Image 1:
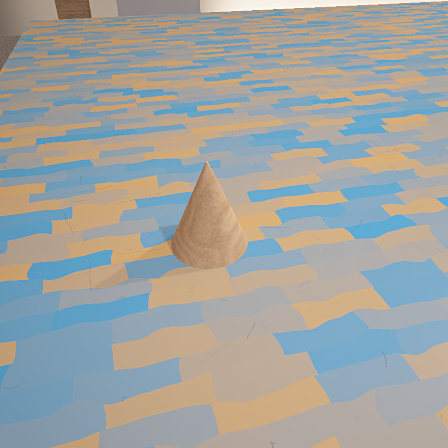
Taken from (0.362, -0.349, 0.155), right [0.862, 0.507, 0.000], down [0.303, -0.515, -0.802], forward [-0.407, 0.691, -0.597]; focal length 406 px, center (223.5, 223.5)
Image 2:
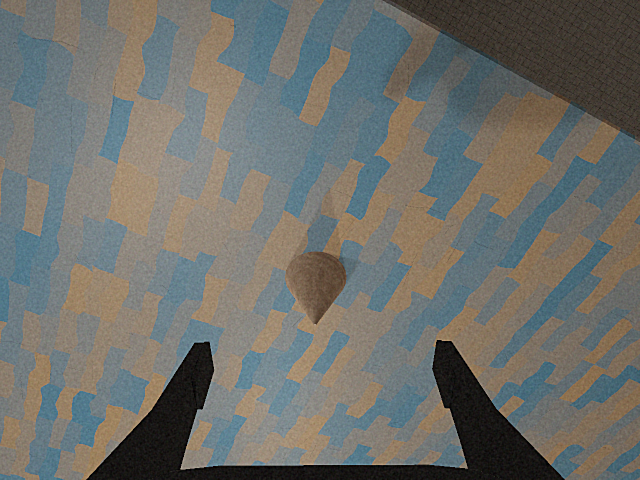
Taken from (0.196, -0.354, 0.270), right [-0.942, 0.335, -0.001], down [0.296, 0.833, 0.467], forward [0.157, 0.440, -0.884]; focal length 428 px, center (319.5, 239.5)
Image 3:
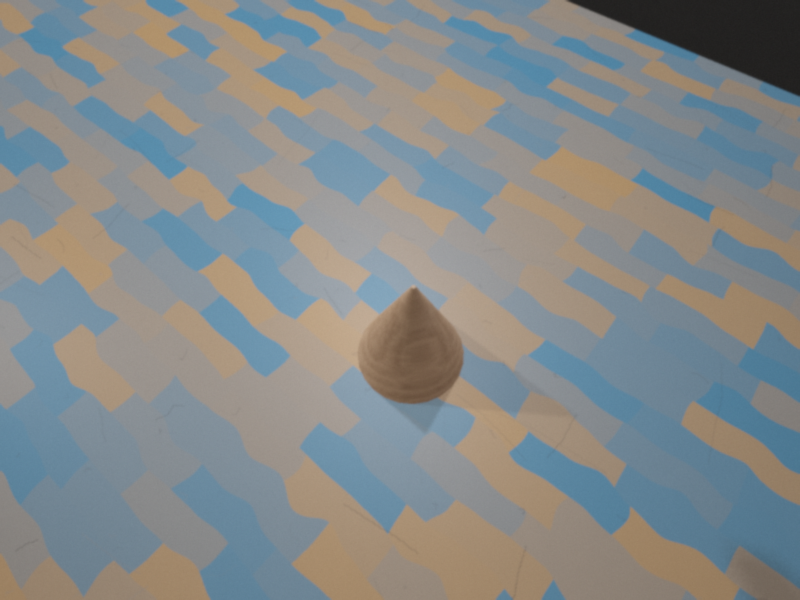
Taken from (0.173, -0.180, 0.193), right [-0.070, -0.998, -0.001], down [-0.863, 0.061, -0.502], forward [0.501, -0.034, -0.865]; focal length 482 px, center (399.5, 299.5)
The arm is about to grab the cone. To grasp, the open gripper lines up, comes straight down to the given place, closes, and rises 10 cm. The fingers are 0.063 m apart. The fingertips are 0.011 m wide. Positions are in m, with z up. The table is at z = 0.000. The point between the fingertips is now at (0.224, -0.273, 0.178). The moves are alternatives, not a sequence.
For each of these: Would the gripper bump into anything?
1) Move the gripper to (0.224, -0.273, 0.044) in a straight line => No
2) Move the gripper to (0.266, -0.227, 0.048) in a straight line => No
